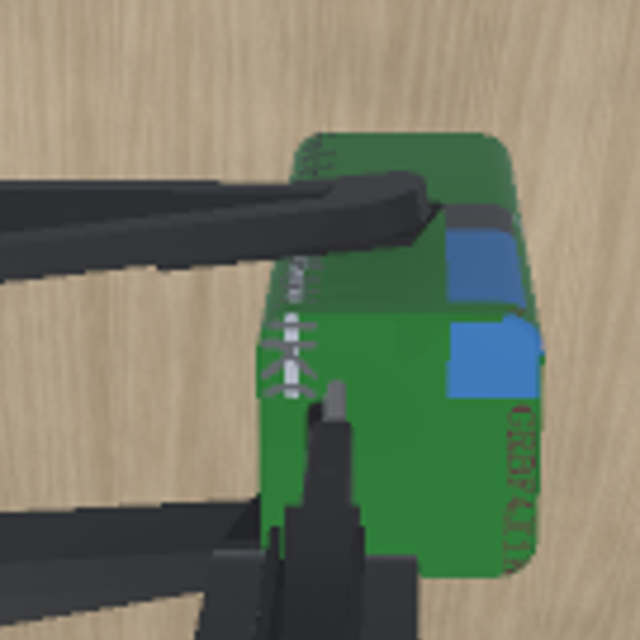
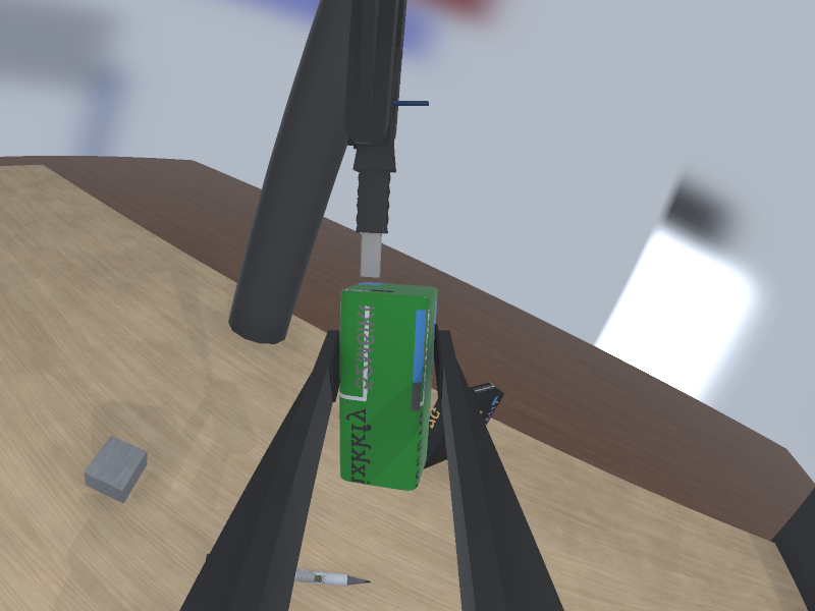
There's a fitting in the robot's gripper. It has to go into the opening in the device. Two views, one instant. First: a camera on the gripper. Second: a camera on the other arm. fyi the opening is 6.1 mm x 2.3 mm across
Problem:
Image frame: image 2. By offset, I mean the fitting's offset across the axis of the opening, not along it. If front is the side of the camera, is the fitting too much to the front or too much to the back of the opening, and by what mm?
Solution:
Too much to the back, 2.2 mm.
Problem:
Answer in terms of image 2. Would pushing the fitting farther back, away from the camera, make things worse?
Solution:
Yes
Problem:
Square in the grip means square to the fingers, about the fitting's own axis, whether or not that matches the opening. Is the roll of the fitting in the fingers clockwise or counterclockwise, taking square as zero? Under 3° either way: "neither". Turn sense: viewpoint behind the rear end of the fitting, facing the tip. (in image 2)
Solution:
neither
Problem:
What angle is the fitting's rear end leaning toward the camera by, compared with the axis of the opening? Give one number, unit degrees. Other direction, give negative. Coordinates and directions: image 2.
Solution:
0
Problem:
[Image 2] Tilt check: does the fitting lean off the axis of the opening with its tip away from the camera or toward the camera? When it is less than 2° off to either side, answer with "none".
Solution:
none
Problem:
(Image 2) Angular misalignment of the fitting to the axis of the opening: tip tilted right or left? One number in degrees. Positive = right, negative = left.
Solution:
0
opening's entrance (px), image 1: (321, 436)
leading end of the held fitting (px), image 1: (336, 410)
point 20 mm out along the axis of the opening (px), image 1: (310, 551)
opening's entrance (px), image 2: (381, 290)
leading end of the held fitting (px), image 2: (370, 276)
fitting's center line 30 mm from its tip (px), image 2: (375, 161)
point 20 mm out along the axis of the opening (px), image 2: (385, 212)
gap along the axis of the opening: 3.3 mm
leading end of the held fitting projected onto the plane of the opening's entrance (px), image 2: (369, 289)
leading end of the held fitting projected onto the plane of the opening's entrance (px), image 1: (338, 394)
